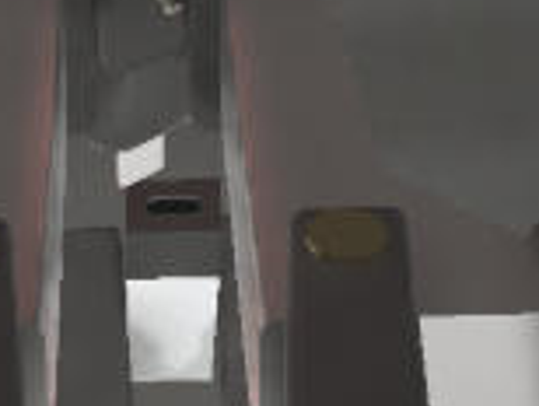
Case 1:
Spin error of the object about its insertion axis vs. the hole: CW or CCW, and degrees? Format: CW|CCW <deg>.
CCW 28
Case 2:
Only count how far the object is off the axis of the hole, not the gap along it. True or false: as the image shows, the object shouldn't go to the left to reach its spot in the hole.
True
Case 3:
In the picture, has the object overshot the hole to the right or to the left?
It has overshot to the left.
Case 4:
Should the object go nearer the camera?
No
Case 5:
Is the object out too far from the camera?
No
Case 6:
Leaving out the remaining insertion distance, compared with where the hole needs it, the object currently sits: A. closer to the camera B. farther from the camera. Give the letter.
A
